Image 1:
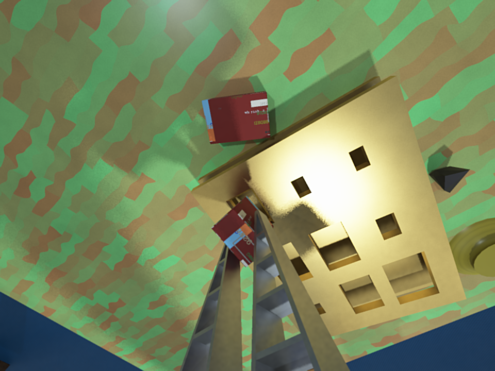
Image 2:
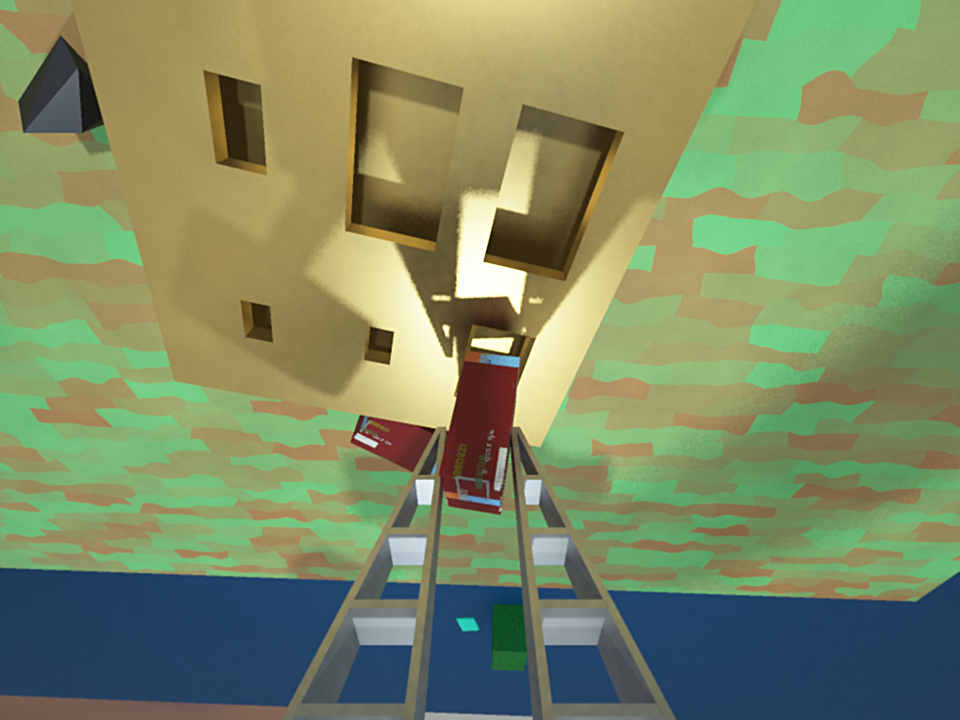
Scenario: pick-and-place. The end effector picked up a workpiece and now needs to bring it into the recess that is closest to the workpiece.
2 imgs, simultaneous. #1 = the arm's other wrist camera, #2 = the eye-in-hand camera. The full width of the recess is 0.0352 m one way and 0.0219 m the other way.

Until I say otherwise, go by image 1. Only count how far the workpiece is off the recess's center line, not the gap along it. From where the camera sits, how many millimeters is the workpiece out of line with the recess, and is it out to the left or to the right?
0.9 mm, to the right
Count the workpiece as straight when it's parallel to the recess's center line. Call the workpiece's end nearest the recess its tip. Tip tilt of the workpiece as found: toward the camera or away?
As found, the tip is tilted 17.8° away from the camera.
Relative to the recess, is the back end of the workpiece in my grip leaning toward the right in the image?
No
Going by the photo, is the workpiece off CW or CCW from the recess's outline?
It's off 13.2° CCW.
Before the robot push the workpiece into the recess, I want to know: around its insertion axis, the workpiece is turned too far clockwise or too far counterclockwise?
Too far counterclockwise
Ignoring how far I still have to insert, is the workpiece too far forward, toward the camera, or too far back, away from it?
It's too far back.
